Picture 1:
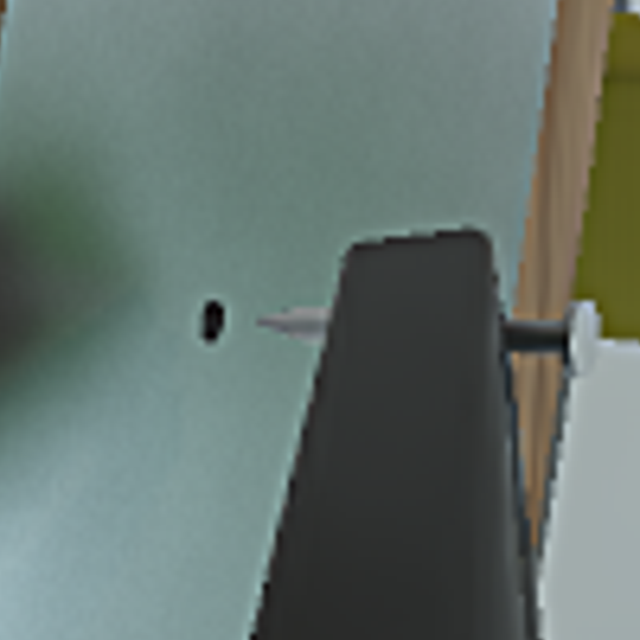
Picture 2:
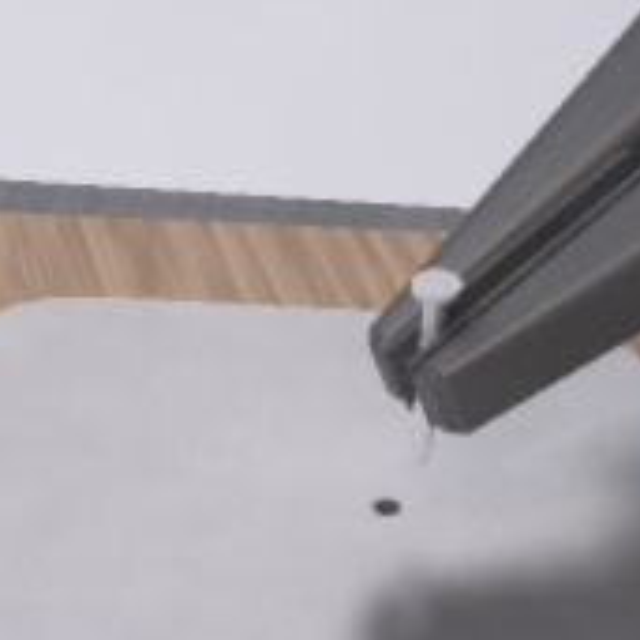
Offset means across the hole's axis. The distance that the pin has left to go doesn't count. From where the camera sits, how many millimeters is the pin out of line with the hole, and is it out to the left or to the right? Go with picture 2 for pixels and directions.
3.8 mm, to the right
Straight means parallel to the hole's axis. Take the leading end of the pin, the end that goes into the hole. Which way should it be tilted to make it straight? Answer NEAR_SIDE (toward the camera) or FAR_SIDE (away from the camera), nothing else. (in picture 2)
NEAR_SIDE
